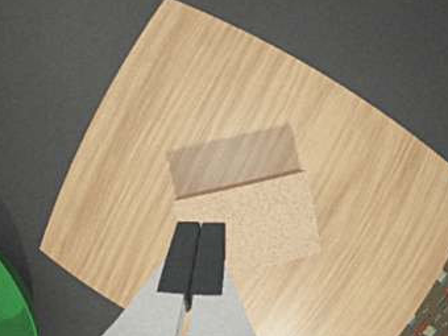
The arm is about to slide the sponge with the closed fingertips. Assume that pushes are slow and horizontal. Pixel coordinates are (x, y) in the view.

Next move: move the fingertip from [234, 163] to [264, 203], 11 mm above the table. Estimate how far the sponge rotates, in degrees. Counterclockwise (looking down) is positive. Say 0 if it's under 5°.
-22
